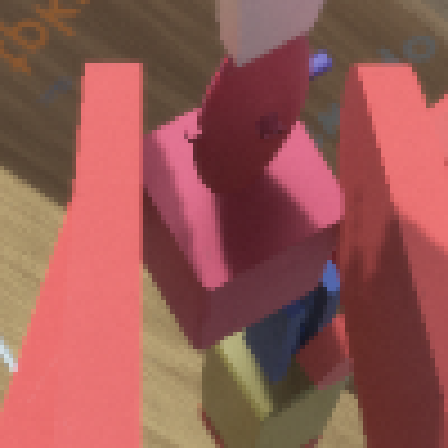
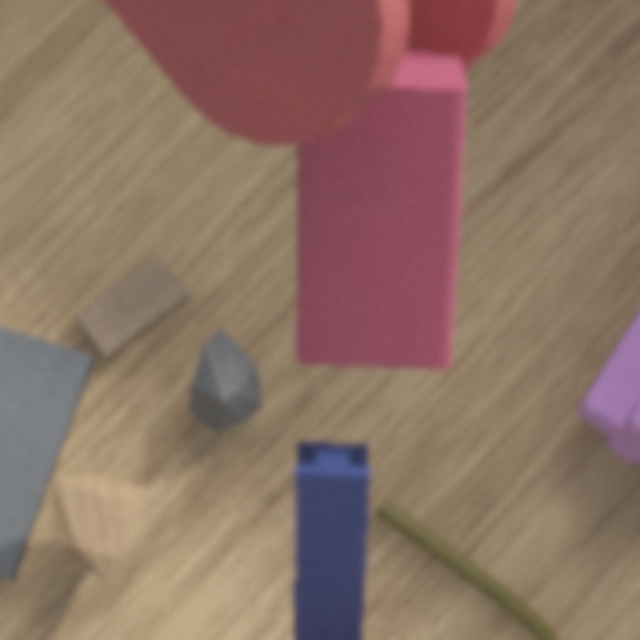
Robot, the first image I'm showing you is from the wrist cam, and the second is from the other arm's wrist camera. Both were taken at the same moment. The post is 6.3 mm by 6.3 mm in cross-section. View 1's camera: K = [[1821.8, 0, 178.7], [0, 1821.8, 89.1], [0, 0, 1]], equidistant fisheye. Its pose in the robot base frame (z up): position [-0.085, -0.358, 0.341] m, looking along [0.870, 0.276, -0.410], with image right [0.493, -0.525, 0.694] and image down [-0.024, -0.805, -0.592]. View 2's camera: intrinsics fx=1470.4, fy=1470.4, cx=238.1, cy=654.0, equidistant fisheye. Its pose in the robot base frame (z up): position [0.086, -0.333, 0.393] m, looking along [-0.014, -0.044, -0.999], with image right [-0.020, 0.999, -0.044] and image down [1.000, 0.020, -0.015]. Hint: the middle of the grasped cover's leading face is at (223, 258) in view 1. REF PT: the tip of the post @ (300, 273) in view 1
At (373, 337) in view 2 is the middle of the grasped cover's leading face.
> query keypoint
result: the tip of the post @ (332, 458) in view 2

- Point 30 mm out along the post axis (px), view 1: (322, 187)
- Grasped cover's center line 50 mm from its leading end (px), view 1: (261, 58)
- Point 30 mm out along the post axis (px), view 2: (339, 112)
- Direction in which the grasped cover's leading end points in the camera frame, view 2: [0.01, 0.81, 0.59]
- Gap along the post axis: 0.85 cm
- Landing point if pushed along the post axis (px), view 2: (370, 426)
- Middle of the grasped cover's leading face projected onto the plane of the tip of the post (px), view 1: (221, 279)
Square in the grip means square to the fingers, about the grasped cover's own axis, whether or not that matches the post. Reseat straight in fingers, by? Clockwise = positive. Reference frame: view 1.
+29.3°
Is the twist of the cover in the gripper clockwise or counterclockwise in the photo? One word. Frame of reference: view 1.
counterclockwise
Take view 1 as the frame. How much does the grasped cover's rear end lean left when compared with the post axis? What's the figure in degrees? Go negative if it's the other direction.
-1.7
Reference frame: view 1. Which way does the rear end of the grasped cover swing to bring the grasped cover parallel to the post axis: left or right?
Left
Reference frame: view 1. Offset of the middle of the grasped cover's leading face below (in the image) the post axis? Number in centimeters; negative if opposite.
0.05
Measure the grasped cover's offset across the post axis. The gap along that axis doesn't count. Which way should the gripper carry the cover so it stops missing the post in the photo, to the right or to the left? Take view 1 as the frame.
It should carry it to the right.
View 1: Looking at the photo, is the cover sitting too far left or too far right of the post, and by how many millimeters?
Too far left, 7.3 mm
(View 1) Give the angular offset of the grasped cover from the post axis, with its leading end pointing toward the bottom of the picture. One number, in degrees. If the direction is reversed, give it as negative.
1.0
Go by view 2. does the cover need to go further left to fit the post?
yes
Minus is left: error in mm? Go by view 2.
3.2 mm
